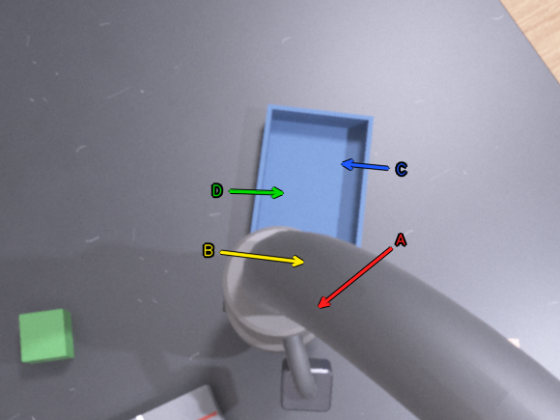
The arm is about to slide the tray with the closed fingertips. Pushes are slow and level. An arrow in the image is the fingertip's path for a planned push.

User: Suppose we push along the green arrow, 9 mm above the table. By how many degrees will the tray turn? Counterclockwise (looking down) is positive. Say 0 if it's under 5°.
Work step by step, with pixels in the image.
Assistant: The push goes from (230, 191) to (281, 193).
In the image, it goes mostly right.
The center of mass is at (310, 195).
The push's line passes through the center of mass.
Pushing right, through the center of mass, slides it with almost no turn.
Answer: 0
